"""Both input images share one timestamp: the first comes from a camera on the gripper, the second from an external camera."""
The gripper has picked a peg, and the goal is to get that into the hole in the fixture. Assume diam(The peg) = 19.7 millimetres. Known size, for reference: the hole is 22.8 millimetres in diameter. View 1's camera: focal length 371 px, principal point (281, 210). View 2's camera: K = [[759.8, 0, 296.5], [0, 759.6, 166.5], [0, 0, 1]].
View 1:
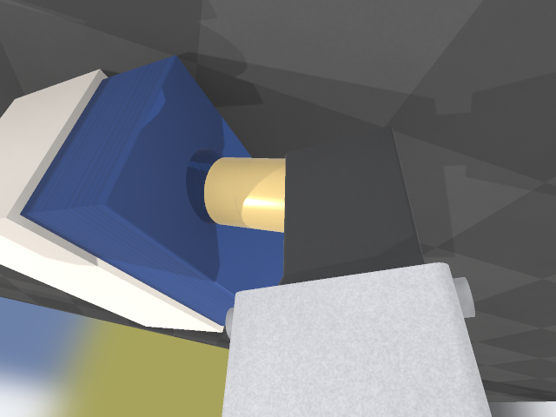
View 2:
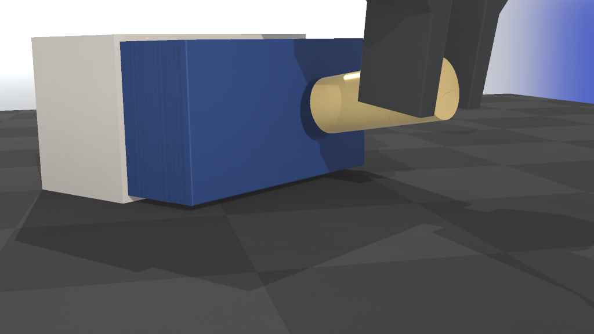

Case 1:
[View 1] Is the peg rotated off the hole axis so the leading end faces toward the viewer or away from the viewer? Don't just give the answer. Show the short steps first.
Leading end at (225, 191)
10 mm back along its center line: (254, 193)
If it were straight, that would be at (255, 187)
The difference has a component of 0.8 px toward the viewer
At about 1.75 px/mm, that's 0.8 / 1.75 = 0.5 mm
Its rear end leans asin(0.5 / 10) = 3° that way, so its leading end points away from the viewer
Final answer: Away
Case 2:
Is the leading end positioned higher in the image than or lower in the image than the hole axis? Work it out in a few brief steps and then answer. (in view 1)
Leading end at (225, 191), hole at (211, 186)
Gap along the axis ≈ 4.9 mm
Pushed straight in, it lands at (212, 192)
Its miss has a component of 6.5 px toward the bottom of the picture
Scale that way ≈ 3.36 px/mm
Offset = 6.5 / 3.36 = 1.9 mm
Final answer: Lower
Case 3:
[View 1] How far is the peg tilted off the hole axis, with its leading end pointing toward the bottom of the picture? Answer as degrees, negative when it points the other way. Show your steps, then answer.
Leading end at (225, 191)
10 mm back along its center line: (254, 193)
If it were straight, that would be at (255, 187)
The difference has a component of 5.7 px toward the bottom of the picture
At about 3.57 px/mm, that's 5.7 / 3.57 = 1.6 mm
Its rear end leans asin(1.6 / 10) = 9° that way, so its leading end points toward the top of the picture
Final answer: -9
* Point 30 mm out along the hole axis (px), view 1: (304, 174)
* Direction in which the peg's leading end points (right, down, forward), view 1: [-0.88, -0.09, 0.46]
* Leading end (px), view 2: (328, 105)
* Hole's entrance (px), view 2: (319, 109)
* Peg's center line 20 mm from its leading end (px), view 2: (374, 98)
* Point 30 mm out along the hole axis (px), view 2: (392, 112)
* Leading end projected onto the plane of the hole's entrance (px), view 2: (317, 104)
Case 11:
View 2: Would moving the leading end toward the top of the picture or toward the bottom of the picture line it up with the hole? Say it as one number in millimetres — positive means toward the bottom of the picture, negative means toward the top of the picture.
1.4
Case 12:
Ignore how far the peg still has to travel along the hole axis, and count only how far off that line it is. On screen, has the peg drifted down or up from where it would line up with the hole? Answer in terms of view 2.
Up
